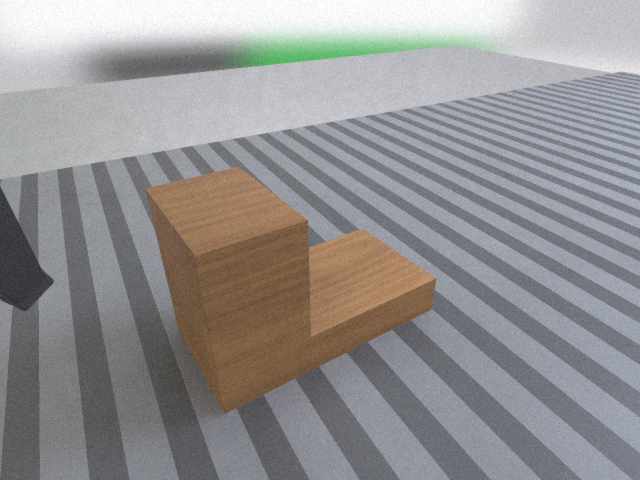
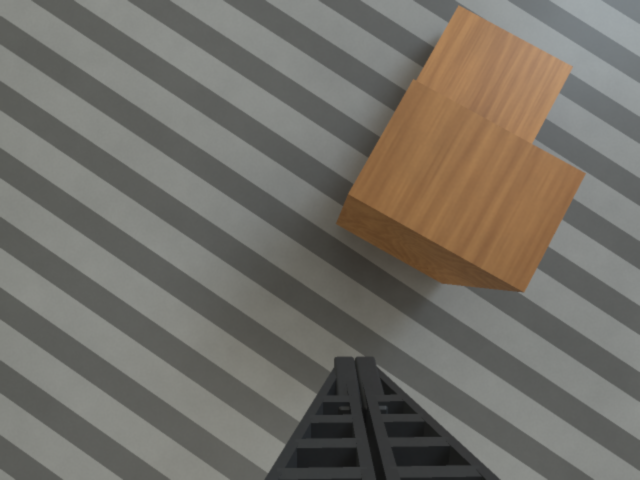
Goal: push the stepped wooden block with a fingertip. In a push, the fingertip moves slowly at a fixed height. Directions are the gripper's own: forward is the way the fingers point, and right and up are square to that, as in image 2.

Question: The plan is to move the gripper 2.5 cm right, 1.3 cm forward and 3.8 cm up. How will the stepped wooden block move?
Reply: It slides along with almost no turn.

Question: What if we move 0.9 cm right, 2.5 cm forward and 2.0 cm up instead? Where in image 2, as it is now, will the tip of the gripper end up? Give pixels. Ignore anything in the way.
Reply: [374, 273]

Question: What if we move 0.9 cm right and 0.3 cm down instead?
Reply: [386, 381]
